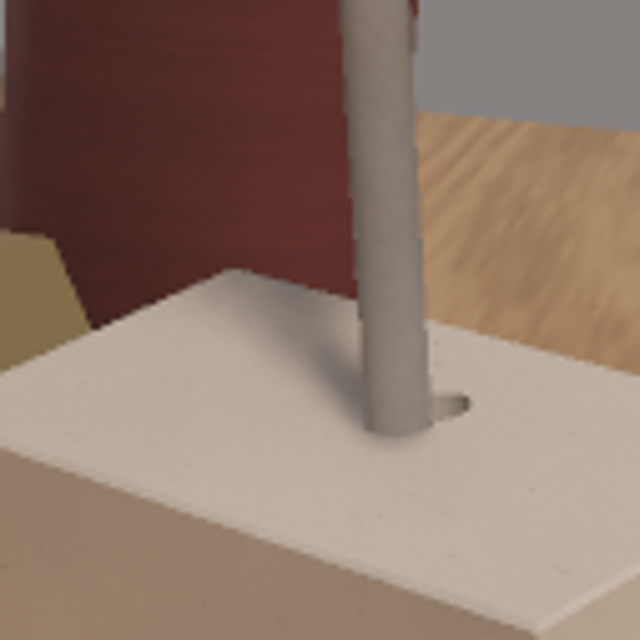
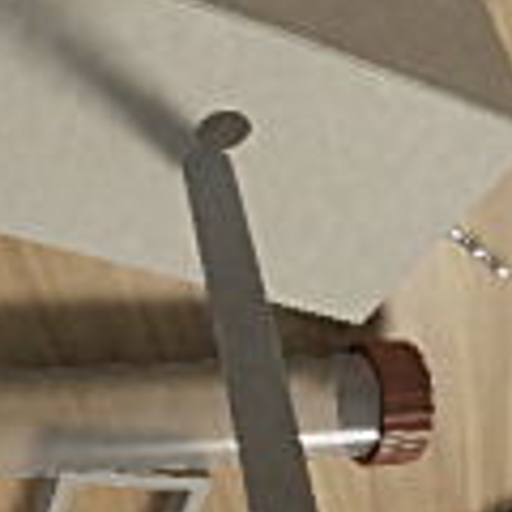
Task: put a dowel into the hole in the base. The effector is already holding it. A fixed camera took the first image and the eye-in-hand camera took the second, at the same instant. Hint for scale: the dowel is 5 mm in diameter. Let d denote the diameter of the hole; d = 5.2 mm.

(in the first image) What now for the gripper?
Tilt the dowel's tail end 4° left and 6° closer to the camera, pivoting on its tip. Move the dowel 3.1 mm right and 3.7 mm farther from the camera. Then guide it straight in.
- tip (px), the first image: x=398, y=426
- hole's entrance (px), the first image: x=437, y=407
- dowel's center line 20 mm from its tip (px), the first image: x=383, y=163
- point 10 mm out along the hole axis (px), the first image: x=421, y=284
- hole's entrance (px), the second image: x=224, y=130
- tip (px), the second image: x=207, y=168
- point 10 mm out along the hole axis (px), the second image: x=238, y=208
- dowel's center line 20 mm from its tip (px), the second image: x=241, y=316
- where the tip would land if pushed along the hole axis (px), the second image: x=206, y=164
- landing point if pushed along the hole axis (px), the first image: x=399, y=432

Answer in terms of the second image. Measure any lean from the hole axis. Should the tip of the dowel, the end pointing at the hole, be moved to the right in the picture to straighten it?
Yes

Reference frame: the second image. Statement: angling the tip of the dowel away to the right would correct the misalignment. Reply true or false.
true

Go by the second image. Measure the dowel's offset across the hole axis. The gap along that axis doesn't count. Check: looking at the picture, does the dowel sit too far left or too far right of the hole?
Too far left

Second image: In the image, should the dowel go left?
No
